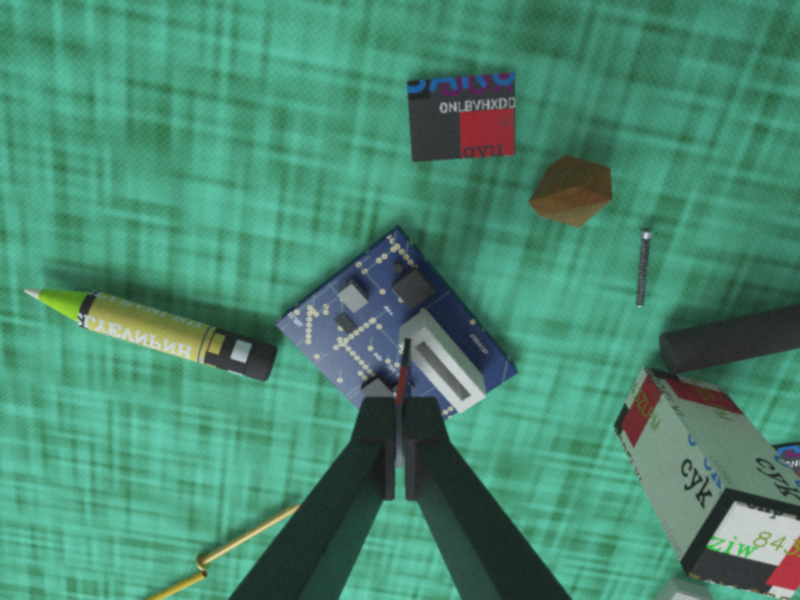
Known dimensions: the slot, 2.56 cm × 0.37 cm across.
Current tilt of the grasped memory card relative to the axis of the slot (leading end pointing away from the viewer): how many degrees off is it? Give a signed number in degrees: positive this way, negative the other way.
-7

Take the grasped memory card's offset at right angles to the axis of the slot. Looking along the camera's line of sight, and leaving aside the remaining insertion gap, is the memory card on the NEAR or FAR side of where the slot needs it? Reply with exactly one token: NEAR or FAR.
NEAR

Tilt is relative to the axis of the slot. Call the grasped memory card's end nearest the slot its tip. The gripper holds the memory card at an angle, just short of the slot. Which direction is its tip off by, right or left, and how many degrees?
Right, 4 degrees

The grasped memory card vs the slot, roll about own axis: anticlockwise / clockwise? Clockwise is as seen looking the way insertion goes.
clockwise

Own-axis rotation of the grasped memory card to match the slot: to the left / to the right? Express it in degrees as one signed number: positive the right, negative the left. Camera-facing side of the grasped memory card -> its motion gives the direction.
-39

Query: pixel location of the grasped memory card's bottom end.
(408, 368)

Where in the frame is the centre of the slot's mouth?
(443, 371)

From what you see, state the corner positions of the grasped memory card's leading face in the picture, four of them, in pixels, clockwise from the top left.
(404, 337), (411, 337), (411, 397), (405, 397)

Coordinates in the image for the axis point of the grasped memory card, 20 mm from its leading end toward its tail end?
(402, 409)

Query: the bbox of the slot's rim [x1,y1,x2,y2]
[414, 341, 471, 401]

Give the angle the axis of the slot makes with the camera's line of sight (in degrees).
30

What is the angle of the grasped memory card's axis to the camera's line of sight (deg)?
37

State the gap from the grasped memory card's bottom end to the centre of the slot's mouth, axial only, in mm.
2

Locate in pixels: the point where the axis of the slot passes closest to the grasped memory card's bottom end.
(443, 374)

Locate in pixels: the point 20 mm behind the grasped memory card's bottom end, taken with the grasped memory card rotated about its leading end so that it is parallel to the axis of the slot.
(407, 402)

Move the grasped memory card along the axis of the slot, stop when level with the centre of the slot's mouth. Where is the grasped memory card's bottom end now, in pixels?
(408, 365)
